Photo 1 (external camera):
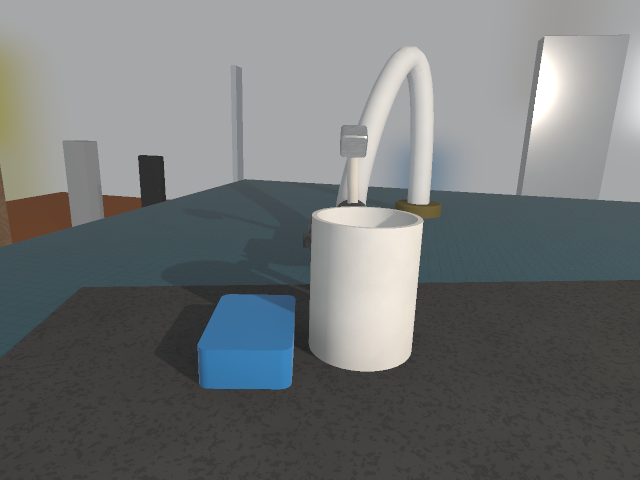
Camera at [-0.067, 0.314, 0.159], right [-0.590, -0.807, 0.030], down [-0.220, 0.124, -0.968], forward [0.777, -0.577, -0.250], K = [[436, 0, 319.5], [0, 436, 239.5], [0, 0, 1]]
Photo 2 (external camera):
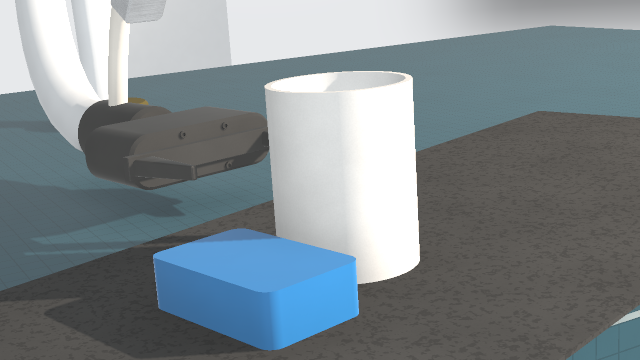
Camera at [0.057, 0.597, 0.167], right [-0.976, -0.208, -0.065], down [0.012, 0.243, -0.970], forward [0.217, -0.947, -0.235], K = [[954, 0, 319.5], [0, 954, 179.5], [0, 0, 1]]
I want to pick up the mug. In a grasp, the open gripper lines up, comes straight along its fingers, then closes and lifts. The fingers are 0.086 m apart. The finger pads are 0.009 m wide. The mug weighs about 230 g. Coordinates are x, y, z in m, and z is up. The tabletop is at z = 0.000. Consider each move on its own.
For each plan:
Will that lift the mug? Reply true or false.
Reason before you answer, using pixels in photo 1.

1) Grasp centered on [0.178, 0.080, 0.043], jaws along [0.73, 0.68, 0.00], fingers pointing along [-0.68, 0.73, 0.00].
Open fingertips: [318, 272] and [424, 281]
Their height above the table: 0.043 m
Way in: clear.
The fingers overlap it by 0.032 m from their tips.
Width at the pads: 0.011 m
Once gripped, the pads press on it head-on.
Weight: about 230 g
Center of mass: [363, 288]
The pads can hold that.
Answer: true

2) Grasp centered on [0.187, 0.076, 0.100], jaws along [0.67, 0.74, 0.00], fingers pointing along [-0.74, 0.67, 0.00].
Open fingertips: [317, 202] and [424, 207]
Their height above the table: 0.100 m
Way in: clear.
Between the pads: nothing. They close 0.005 m short of it.
Answer: false

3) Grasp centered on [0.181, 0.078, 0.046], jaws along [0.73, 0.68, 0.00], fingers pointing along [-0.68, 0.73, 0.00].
Open fingertips: [318, 267] and [424, 276]
Their height above the table: 0.046 m
Way in: clear.
The fingers overlap it by 0.029 m from their tips.
Width at the pads: 0.011 m
Once gripped, the pads press on it head-on.
Weight: about 230 g
Center of mass: [363, 288]
The pads can hold that.
Answer: true

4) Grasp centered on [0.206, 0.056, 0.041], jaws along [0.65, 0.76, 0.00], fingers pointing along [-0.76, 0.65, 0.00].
Open fingertips: [321, 262] and [417, 268]
Their height above the table: 0.041 m
Way in: clear.
Between the pads: nothing. They close 0.004 m short of it.
Answer: false
